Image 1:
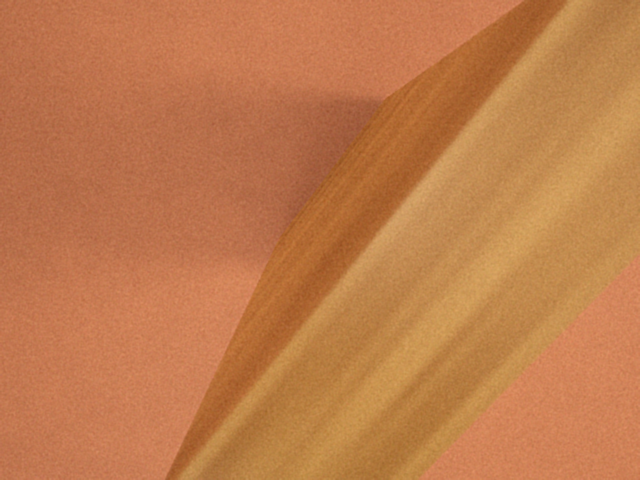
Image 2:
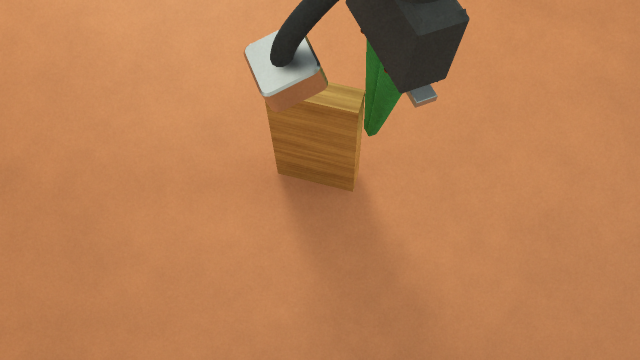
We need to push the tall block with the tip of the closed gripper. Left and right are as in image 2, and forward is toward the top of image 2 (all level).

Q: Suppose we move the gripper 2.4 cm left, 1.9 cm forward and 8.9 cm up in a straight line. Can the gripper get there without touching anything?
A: Yes.
